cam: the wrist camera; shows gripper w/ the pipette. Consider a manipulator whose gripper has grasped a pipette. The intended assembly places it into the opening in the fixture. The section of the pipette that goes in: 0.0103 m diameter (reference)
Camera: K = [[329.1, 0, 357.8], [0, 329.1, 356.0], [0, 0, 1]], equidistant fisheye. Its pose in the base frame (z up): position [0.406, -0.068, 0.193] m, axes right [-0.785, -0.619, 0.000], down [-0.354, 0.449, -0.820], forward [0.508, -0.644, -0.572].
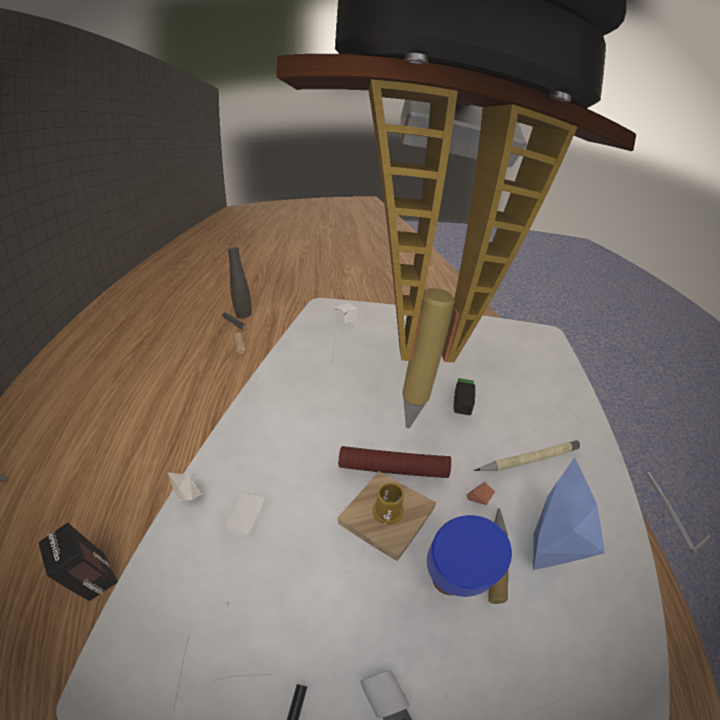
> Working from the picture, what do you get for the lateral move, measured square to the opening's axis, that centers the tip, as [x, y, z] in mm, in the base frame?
[3.3, 1.1, 0.0]
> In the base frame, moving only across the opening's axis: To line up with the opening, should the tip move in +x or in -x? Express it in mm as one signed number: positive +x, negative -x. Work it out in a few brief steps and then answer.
Move right ≈ -3.5 mm, along [-0.89, -0.45, 0.00]
Move away from the camera ≈ 0.5 mm, along [0.45, -0.89, 0.00]
x: -3.5 × -0.89 + 0.5 × 0.45 = 3.3 mm
Answer: 3.3
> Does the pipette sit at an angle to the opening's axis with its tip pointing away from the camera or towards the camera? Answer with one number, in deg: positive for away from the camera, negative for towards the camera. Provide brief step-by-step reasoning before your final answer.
If it were straight, the pipette would be seen about 44° from end-on
It's seen about 40° from end-on
Its tail end leans 44 - 40 = 4° towards the camera, so its tip points away from the camera
Answer: 4
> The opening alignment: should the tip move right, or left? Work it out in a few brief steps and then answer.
Tip at (407, 426), opening at (390, 493)
Gap along the axis ≈ 57.6 mm
Pushed straight in, it lands at (396, 494)
Its miss has a component of 6.2 px right
Scale that way ≈ 1.77 px/mm
Offset = 6.2 / 1.77 = 3.5 mm
Answer: Left
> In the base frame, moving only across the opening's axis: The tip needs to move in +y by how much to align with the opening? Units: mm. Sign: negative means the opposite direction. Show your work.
Move right ≈ -3.5 mm, along [-0.89, -0.45, 0.00]
Move away from the camera ≈ 0.5 mm, along [0.45, -0.89, 0.00]
y: -3.5 × -0.45 + 0.5 × -0.89 = 1.1 mm
Answer: 1.1
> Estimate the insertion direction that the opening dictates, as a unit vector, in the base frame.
[0.00, 0.00, -1.00]
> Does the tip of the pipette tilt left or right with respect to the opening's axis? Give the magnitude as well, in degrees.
Left, 4°
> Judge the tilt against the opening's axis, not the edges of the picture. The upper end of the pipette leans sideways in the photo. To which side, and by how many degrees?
Right, 4°
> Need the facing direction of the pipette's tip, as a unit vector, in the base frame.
[0.09, -0.02, -1.00]
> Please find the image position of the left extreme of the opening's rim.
(379, 491)
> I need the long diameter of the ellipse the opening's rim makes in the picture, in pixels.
22 px
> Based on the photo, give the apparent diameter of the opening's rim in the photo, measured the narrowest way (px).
18 px
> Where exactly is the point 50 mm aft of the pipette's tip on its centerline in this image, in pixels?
(430, 331)
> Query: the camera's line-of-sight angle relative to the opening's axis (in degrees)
32°
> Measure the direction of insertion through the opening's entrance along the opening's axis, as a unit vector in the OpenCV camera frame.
[0.00, 0.82, 0.57]
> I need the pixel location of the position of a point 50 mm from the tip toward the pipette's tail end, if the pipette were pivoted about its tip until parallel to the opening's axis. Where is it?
(421, 326)
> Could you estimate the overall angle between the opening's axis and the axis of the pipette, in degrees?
5°
